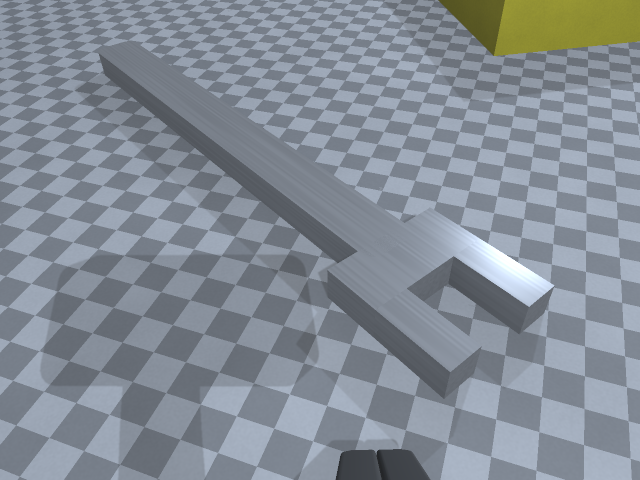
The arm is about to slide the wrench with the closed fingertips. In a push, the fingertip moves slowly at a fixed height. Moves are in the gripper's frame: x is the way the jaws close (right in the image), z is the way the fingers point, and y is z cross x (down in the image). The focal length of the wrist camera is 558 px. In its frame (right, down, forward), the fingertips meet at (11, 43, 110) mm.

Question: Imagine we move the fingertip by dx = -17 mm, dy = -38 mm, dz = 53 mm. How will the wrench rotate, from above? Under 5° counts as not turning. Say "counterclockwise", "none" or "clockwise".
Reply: none
